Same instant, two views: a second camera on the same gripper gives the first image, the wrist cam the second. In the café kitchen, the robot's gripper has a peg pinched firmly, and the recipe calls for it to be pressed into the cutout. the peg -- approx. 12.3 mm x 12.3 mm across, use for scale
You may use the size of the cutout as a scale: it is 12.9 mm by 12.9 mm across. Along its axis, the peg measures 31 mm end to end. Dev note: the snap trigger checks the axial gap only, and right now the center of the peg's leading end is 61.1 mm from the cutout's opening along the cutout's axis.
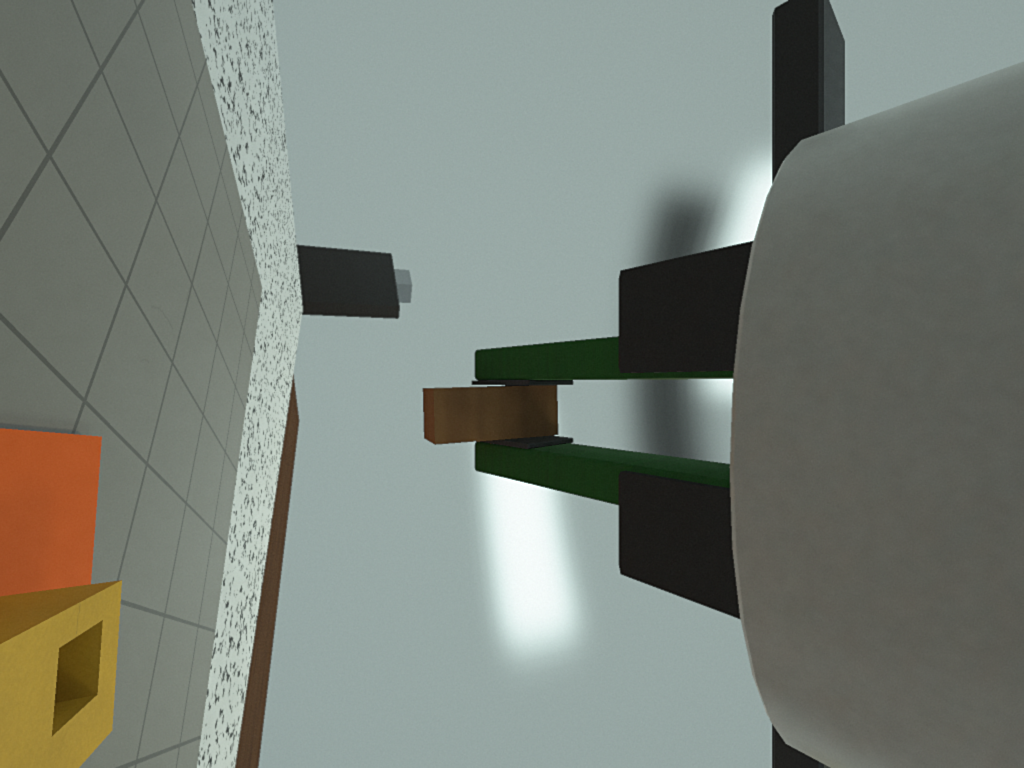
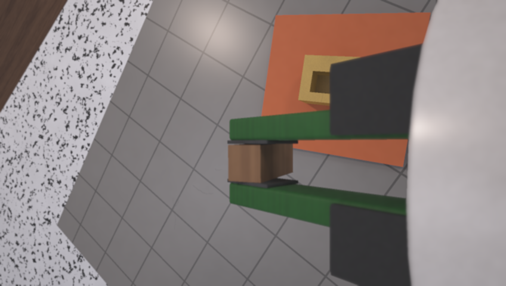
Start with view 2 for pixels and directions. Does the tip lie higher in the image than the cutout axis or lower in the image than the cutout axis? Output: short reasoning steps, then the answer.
Tip at [279, 157], cutout at [321, 82]
Gap along the axis ≈ 61.1 mm
Pushed straight in, it lands at [313, 151]
Its miss has a component of 69.4 px down in the image
Scale that way ≈ 1.65 px/mm
Offset = 69.4 / 1.65 = 42.1 mm
=> lower

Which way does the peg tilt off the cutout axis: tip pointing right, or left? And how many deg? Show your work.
Tip at [279, 157]
30 mm back along its center line: [244, 163]
If it were straight, that would be at [248, 162]
The difference has a component of 3.6 px left
At about 2.69 px/mm, that's 3.6 / 2.69 = 1.3 mm
Its tail end leans asin(1.3 / 30) = 2° that way, so its tip points right
=> right, 2°

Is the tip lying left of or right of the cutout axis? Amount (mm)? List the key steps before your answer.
Tip at [279, 157], cutout at [321, 82]
Gap along the axis ≈ 61.1 mm
Pushed straight in, it lands at [313, 151]
Its miss has a component of 8.0 px left
Scale that way ≈ 1.64 px/mm
Offset = 8.0 / 1.64 = 4.9 mm
=> left, 4.9 mm

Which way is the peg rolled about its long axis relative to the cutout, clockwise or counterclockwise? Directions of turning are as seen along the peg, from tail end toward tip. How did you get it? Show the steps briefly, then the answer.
Across its tip, its midline runs from [279, 142] to [279, 171]
Matched to the cutout, that would run from [281, 142] to [277, 171]
So it's rolled about 9° counterclockwise
=> counterclockwise
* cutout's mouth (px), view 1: [79, 672]
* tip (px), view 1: [428, 414]
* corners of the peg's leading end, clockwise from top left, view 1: [422, 388], [433, 388], [434, 444], [423, 438]
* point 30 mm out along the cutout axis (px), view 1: [275, 636]
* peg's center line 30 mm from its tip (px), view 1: [544, 408]
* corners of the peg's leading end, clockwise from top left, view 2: [265, 142], [292, 142], [293, 172], [266, 171]
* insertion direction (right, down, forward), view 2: [0.41, -0.01, 0.91]
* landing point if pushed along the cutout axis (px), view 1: [93, 426]
